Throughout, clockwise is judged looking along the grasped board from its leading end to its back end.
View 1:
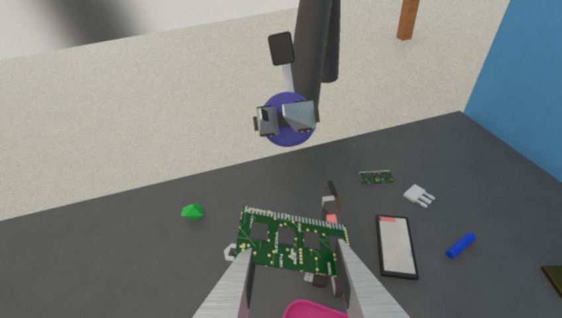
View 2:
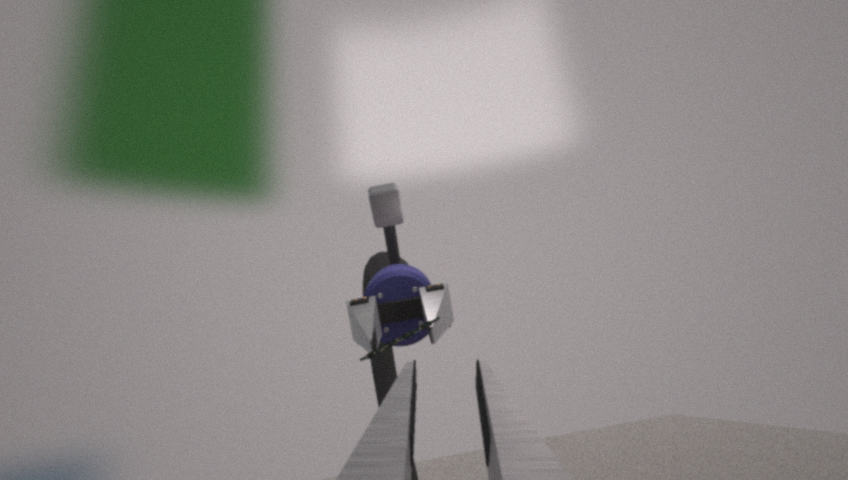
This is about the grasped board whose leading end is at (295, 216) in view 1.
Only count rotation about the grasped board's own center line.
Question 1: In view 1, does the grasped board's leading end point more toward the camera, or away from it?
Away
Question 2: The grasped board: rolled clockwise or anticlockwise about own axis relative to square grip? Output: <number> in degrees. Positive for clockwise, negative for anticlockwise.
-17
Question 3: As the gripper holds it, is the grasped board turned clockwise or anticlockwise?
Anticlockwise
